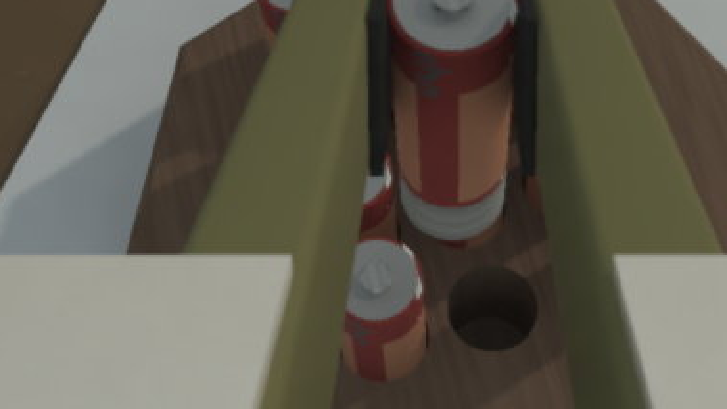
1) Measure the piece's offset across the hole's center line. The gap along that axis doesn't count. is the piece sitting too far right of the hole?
no

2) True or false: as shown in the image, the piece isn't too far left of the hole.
False

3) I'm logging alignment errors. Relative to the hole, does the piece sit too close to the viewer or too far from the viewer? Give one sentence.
It sits too close to the viewer.

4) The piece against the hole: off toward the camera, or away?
toward the camera

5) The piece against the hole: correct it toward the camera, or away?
away
